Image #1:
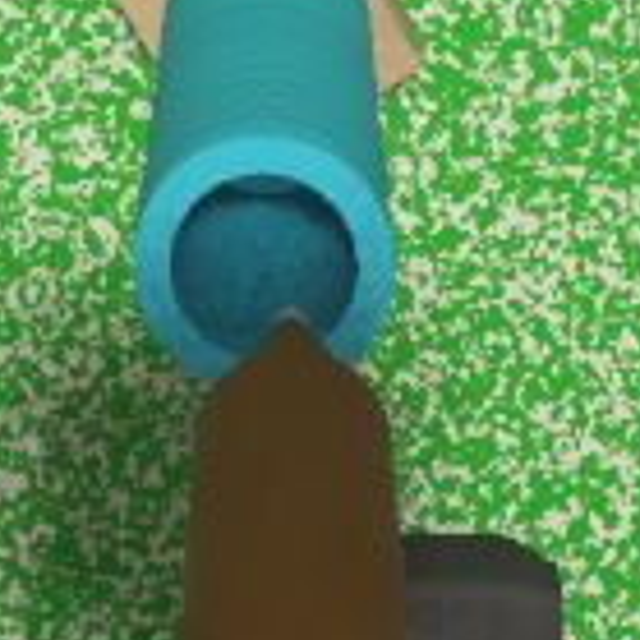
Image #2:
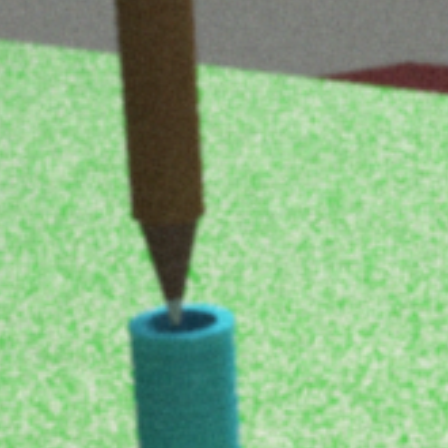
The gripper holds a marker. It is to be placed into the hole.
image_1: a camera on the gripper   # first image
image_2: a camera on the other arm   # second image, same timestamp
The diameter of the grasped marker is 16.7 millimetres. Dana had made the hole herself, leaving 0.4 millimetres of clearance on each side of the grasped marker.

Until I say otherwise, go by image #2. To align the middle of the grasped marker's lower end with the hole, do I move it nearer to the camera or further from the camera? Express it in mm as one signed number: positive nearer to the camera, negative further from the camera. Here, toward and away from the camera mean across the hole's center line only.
-4.5
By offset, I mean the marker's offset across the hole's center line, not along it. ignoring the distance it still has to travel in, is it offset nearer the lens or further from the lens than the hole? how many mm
nearer the lens, 4.5 mm
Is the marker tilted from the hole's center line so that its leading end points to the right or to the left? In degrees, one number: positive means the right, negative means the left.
0
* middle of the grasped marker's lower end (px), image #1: (290, 314)
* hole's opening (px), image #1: (263, 267)
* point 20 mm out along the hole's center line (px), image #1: (262, 365)
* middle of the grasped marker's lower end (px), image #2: (175, 323)
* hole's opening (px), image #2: (181, 320)
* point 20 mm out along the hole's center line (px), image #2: (175, 236)
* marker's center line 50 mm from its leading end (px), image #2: (160, 102)
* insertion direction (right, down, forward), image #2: [0.05, 0.96, 0.27]
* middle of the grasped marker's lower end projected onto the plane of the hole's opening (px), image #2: (176, 327)
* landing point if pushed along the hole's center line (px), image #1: (290, 309)
